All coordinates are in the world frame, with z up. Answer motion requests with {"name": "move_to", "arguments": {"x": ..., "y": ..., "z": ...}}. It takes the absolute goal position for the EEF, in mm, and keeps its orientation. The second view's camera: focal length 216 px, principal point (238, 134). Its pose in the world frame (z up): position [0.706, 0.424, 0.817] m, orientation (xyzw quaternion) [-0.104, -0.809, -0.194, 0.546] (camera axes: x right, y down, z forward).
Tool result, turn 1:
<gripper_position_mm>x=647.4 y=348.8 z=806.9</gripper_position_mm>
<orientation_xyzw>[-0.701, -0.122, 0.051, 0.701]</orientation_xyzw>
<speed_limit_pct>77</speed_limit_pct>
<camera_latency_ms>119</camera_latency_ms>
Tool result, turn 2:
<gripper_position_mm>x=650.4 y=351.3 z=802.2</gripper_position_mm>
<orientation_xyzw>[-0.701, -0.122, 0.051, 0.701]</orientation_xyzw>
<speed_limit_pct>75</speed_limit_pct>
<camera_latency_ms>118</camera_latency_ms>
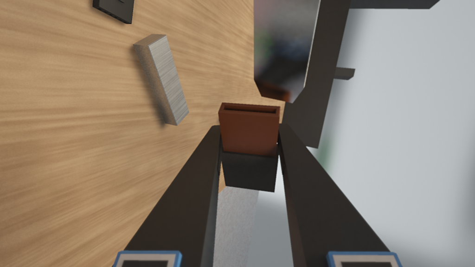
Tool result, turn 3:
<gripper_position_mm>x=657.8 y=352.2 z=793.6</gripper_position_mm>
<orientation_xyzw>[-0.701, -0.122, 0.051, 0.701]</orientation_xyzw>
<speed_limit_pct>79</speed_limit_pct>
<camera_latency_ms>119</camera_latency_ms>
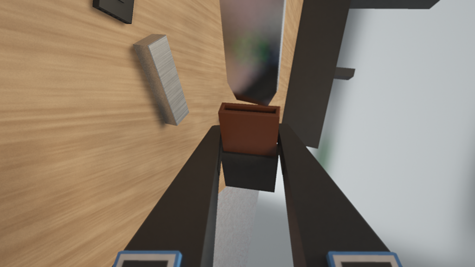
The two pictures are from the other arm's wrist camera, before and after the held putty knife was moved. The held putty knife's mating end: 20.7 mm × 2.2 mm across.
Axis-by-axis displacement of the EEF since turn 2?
x=7.4 y=0.9 z=-8.6

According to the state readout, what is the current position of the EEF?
x=657.8 y=352.2 z=793.6
